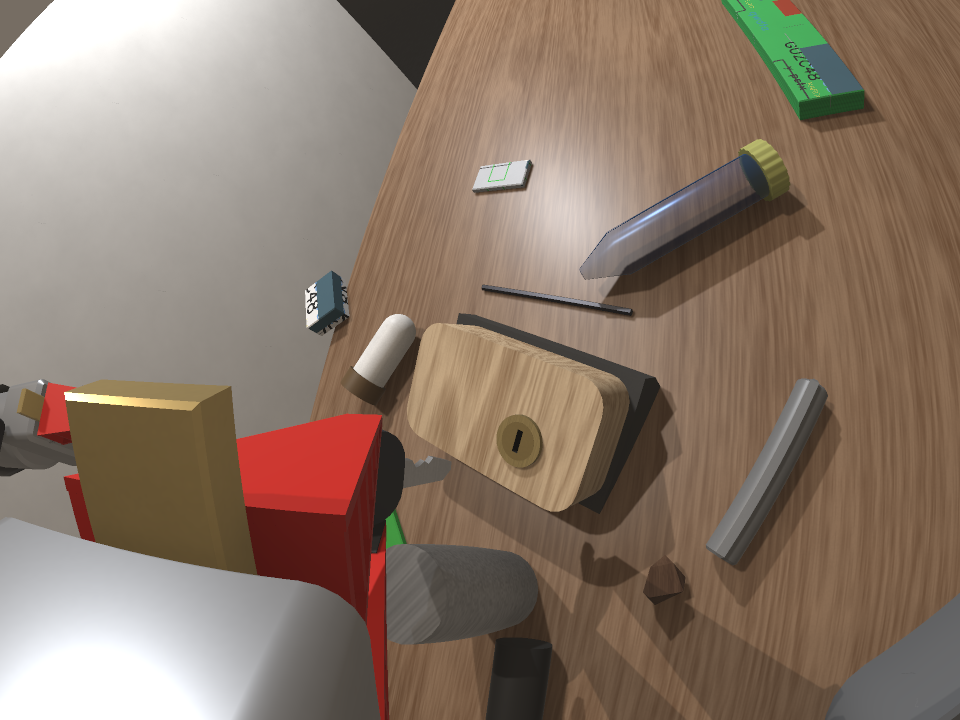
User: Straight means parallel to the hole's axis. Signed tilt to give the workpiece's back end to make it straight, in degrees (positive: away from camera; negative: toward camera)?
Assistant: -2°

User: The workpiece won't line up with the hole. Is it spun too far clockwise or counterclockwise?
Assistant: It's spun 10° too far counterclockwise.

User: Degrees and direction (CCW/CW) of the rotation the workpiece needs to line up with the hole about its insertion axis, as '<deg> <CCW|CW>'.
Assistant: 10 CW

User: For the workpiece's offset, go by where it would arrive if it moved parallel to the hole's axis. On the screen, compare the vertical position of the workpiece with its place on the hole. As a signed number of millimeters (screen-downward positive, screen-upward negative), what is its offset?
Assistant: +2.2 mm

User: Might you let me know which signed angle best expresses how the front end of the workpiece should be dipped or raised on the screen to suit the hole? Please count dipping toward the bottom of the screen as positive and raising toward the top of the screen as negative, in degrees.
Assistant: -2°

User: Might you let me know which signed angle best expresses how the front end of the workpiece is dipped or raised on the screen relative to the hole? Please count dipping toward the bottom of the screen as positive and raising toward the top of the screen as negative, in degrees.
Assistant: +2°
